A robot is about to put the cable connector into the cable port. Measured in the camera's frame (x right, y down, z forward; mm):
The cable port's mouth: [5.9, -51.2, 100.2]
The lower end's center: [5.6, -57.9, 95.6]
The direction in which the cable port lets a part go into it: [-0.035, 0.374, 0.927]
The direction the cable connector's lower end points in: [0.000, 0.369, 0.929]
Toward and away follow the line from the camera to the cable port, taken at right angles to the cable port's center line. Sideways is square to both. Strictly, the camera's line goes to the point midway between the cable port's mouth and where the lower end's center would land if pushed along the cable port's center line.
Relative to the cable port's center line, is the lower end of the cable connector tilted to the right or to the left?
right

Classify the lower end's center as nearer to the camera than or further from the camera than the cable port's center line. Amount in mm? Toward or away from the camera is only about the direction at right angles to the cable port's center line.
further, 4.4 mm

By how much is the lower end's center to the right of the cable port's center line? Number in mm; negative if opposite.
-1.0
